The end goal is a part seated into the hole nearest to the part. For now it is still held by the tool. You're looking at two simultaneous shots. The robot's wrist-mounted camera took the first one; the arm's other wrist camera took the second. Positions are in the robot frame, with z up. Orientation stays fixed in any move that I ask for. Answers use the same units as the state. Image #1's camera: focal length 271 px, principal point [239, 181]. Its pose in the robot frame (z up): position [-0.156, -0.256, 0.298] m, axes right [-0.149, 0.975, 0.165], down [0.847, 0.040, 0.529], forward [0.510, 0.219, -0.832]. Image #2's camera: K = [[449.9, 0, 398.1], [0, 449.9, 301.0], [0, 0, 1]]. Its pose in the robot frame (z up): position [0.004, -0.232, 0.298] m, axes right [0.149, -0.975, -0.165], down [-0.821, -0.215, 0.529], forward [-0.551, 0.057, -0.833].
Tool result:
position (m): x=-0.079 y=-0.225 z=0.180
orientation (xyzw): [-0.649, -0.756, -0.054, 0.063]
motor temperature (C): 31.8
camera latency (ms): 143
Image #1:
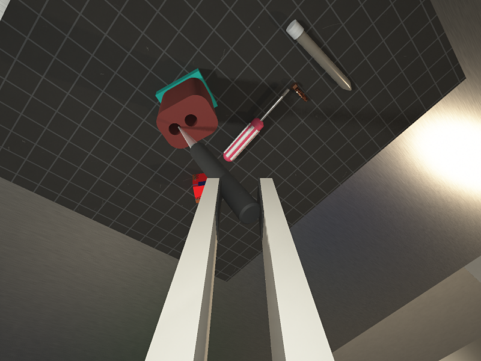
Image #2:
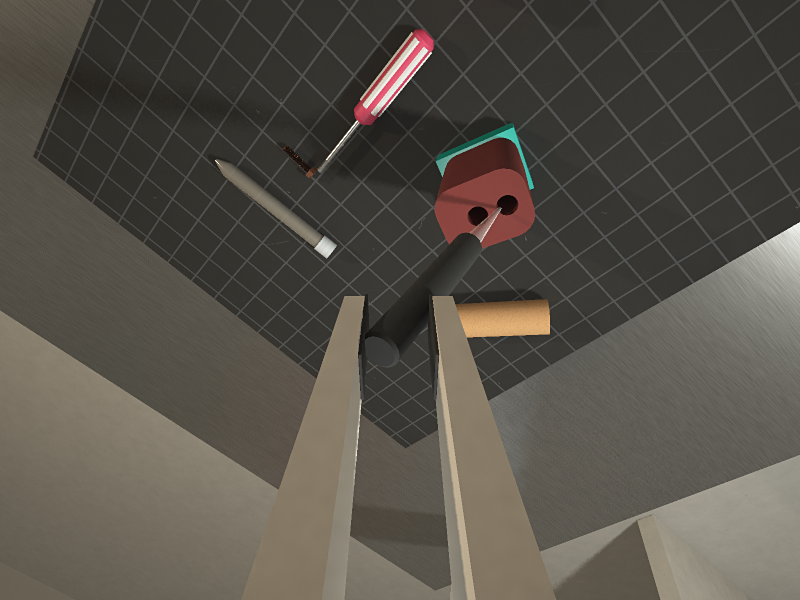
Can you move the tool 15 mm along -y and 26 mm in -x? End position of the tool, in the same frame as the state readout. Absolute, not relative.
x=-0.105 y=-0.240 z=0.180
